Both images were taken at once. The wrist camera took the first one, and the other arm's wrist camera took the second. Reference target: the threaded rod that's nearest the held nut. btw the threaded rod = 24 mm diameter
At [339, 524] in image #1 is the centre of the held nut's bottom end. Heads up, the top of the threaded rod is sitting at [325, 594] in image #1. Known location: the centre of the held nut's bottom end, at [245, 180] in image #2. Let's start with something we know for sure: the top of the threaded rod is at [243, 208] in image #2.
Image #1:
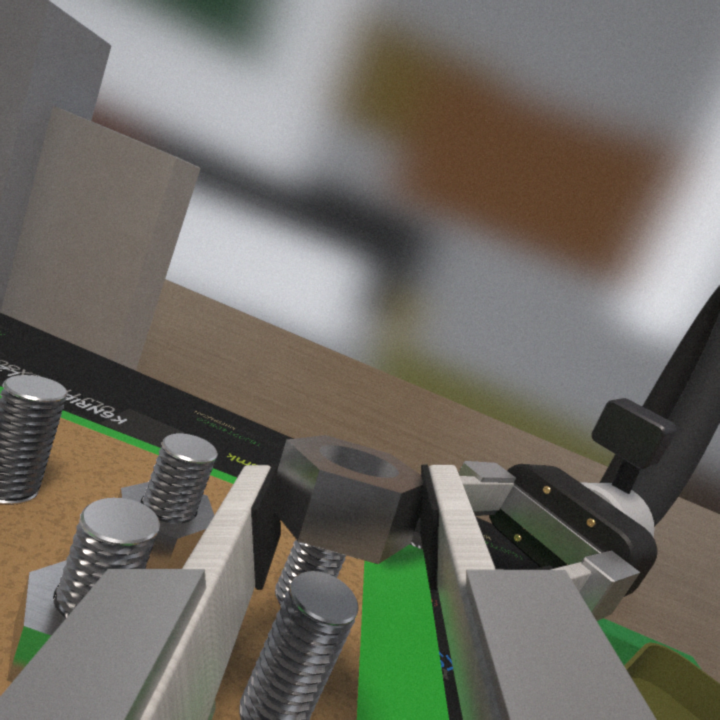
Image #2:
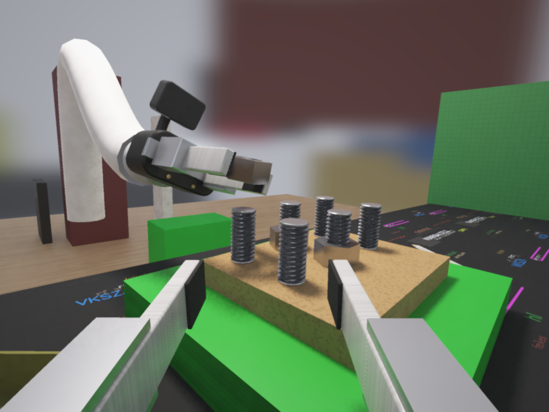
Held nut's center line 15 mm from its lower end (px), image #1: [353, 477]
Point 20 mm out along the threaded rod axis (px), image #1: [349, 542]
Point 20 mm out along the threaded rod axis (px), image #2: [244, 187]
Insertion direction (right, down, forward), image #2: [-0.04, 0.98, 0.18]
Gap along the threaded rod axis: 26.6 mm
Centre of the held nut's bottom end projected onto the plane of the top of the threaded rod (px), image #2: [245, 207]
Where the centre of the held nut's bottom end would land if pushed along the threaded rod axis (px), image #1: [307, 597]
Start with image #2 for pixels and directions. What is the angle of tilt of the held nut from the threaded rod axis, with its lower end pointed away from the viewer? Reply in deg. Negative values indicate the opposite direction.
2
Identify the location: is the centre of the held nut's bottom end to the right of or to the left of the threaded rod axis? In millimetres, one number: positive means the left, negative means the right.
-1.4
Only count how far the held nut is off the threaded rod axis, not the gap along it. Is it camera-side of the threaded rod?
No.
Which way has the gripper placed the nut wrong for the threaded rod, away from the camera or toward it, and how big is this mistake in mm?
Away from the camera, 6.9 mm.
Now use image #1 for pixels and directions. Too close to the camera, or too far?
Too close.
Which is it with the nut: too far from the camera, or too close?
Too close to the camera, 5.1 mm.
